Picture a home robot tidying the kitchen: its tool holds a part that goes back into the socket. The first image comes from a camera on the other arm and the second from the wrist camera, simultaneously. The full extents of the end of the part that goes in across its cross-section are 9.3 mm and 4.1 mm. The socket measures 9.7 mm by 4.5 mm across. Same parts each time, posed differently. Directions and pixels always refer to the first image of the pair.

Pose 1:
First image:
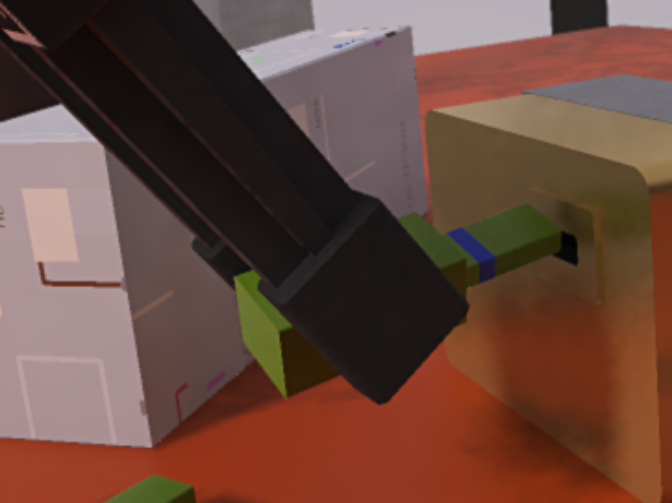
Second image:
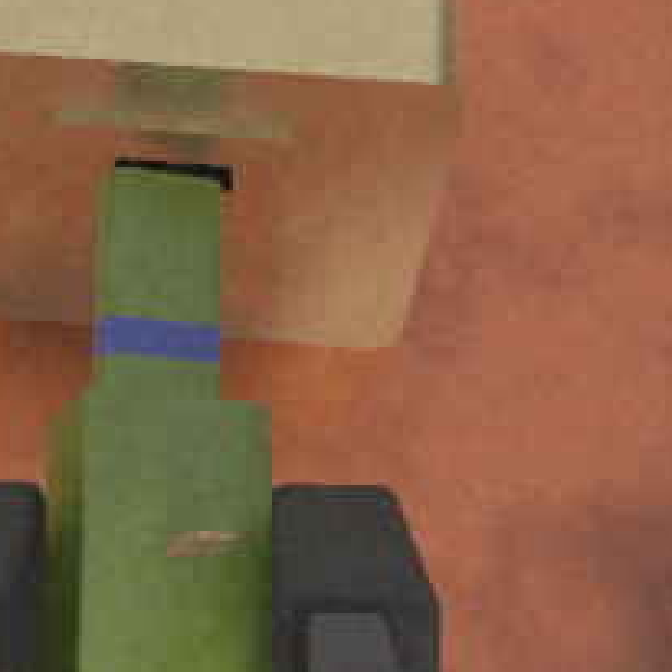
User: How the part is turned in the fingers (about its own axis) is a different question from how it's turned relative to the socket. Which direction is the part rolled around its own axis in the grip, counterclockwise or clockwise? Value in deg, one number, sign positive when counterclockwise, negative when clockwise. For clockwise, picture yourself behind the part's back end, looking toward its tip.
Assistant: -19.2
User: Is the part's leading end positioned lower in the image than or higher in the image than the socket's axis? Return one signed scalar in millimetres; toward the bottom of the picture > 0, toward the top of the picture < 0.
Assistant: -3
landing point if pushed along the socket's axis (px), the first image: x=556, y=223

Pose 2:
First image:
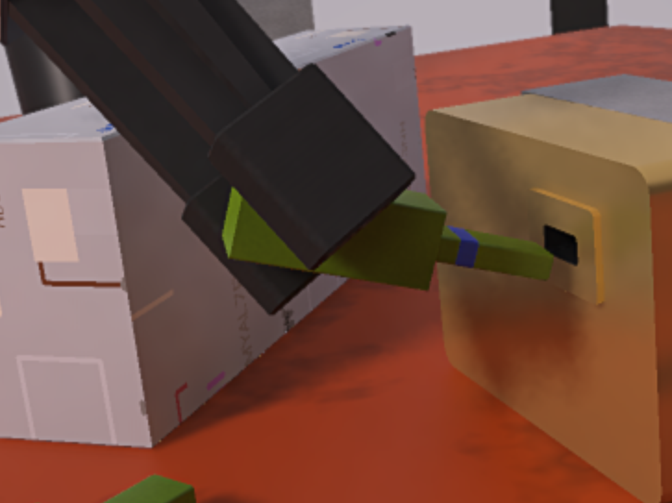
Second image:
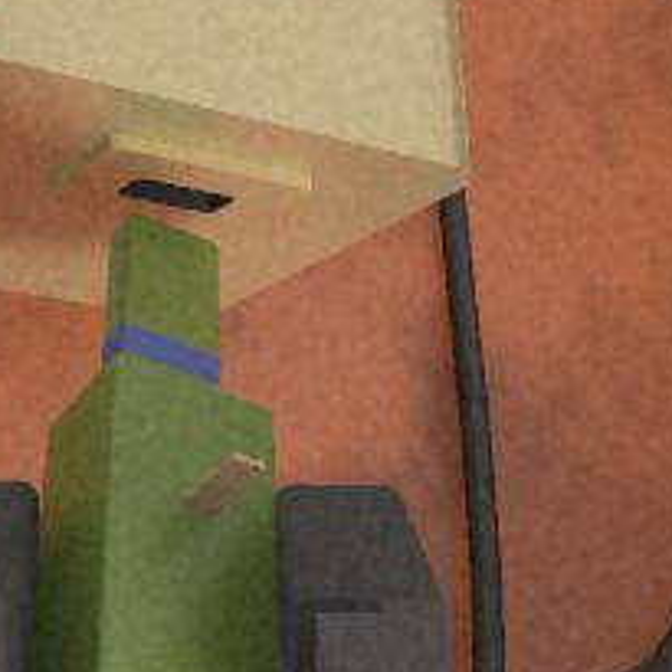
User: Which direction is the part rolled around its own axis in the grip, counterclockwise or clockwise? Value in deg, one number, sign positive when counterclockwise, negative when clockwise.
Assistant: -30.5
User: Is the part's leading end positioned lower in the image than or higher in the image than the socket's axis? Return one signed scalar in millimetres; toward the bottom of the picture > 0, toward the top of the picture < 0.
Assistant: 2
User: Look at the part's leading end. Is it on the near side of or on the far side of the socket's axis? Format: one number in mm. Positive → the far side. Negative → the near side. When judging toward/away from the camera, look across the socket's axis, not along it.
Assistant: 1
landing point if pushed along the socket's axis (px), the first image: x=561, y=256
